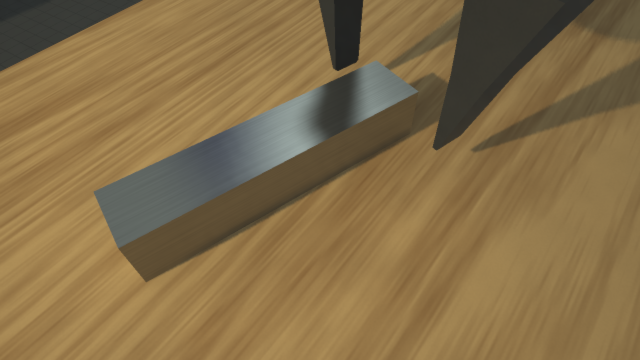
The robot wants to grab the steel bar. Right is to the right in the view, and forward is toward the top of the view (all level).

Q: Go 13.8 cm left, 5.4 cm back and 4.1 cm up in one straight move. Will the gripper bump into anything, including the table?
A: No
